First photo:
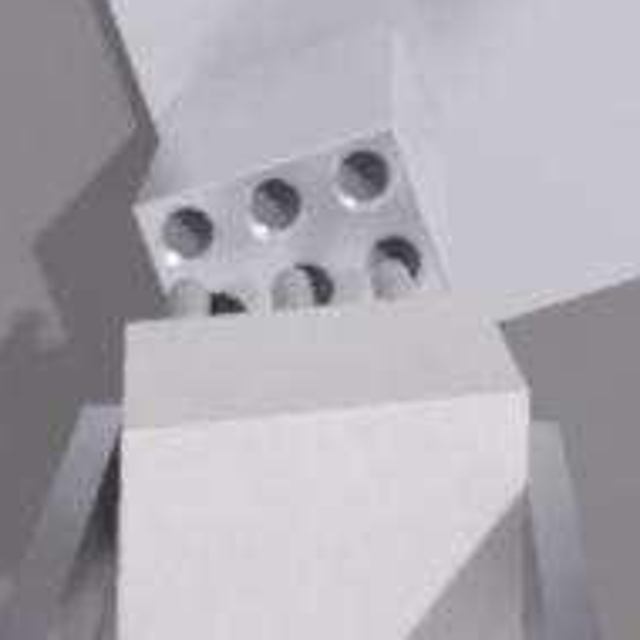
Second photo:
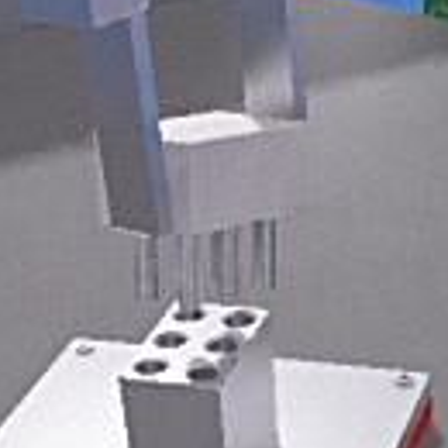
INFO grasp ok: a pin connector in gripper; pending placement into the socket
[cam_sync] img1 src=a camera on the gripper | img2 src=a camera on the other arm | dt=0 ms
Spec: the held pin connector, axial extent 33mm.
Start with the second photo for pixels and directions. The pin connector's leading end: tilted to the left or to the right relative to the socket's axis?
Left
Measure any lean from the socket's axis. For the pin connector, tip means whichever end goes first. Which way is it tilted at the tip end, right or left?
left
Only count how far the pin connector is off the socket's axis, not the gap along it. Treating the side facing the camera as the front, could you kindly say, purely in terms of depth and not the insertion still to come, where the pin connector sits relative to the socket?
In front of it
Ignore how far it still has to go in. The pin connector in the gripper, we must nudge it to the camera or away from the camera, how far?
Away from the camera, 1.5 mm.
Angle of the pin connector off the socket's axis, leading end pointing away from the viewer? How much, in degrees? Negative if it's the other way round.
-12
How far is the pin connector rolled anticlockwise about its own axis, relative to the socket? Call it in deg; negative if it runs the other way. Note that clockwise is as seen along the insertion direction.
-21
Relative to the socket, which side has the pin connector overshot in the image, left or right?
Right
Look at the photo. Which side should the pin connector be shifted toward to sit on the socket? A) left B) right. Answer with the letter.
A
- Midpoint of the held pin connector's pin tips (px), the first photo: (289, 340)
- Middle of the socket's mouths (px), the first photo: (290, 251)
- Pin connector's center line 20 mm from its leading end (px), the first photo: (311, 457)
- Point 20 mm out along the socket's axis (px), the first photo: (271, 359)
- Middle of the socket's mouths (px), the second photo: (196, 342)
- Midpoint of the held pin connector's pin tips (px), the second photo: (206, 292)
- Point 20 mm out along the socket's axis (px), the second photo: (187, 254)
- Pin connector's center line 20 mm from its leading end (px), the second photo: (205, 192)
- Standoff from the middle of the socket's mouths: 11.9 mm
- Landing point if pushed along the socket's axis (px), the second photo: (211, 343)
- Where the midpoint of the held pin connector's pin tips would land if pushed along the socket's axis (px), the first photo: (298, 277)
